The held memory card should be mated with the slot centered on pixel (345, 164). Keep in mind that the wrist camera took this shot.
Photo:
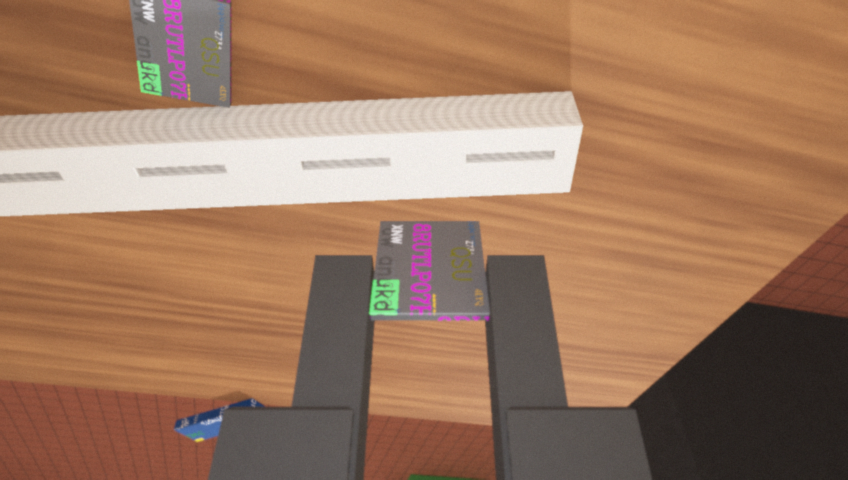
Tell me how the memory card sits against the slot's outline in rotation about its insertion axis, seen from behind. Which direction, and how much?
Clockwise, 1.9 degrees
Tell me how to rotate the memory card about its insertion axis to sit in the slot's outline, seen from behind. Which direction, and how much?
Counterclockwise, 1.9 degrees
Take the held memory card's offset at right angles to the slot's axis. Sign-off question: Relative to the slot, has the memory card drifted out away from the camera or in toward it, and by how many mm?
In toward the camera, 8.4 mm
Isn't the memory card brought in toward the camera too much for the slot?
Yes
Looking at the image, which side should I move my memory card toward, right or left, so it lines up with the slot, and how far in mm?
Left, 22.5 mm
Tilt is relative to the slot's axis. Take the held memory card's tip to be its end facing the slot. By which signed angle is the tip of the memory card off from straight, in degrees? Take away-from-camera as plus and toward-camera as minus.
+10.6°
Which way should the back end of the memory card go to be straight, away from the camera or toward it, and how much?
Away from the camera, 10.6 degrees.
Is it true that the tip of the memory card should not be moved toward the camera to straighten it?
No
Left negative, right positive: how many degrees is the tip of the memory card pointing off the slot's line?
2.5°
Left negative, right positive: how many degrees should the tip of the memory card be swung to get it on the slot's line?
-2.5°
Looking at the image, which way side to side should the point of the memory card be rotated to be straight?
Left
